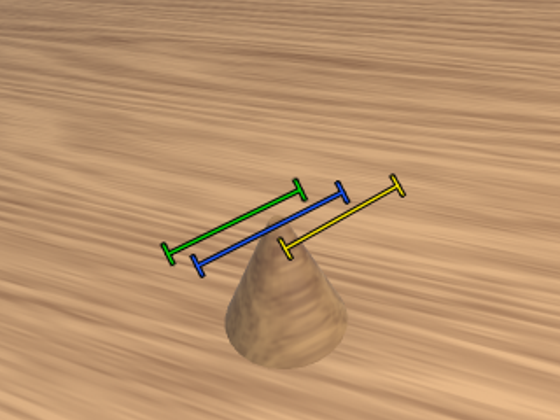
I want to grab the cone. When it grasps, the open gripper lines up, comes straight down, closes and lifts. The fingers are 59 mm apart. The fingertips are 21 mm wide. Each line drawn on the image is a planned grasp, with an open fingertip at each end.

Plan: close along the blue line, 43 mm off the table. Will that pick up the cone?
Yes
